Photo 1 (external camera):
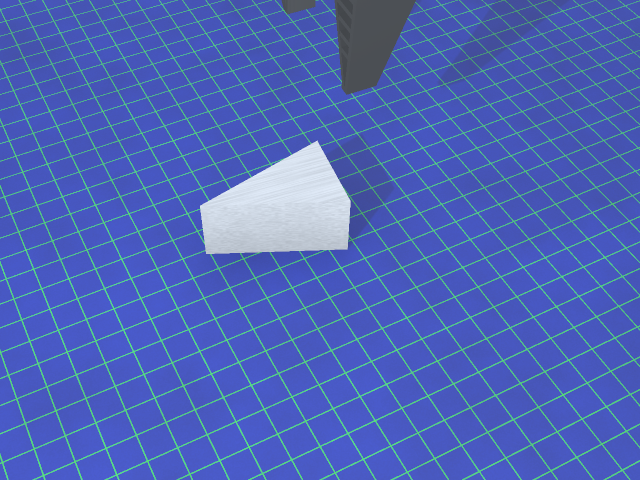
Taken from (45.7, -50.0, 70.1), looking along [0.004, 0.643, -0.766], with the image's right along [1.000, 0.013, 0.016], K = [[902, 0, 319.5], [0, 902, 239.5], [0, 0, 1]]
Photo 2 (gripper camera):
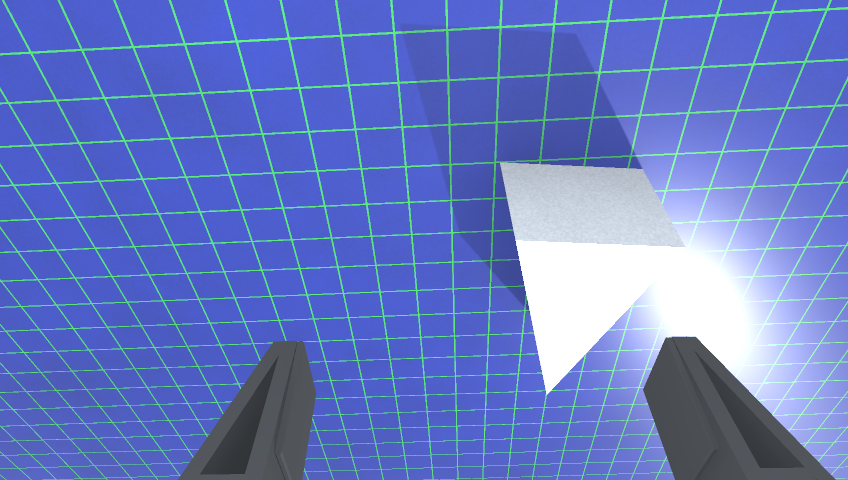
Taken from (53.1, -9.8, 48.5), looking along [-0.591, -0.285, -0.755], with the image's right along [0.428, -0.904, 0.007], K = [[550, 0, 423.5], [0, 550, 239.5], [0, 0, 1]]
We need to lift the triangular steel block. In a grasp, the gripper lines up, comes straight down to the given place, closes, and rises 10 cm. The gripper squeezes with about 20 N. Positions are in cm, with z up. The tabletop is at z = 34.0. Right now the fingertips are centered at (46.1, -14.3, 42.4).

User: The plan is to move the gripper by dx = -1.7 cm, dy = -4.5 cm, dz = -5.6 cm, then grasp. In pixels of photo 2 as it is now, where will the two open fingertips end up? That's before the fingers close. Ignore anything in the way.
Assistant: (467, 281) and (674, 278)

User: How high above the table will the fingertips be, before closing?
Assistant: 2.8 cm

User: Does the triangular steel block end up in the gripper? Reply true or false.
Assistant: true

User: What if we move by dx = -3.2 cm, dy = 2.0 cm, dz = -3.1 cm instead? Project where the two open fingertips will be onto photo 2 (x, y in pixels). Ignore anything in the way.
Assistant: (211, 313) and (462, 310)

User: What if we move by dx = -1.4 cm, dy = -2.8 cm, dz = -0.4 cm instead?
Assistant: (416, 420) and (704, 417)

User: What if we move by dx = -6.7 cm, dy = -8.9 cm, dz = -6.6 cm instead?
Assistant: (503, 378) and (662, 376)

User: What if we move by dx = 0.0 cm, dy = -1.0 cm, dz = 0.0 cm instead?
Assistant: (362, 381) and (695, 377)

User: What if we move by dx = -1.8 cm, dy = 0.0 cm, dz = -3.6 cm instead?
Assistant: (310, 288) and (558, 285)

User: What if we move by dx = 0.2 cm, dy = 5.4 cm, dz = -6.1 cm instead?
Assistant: (127, 89) and (392, 85)
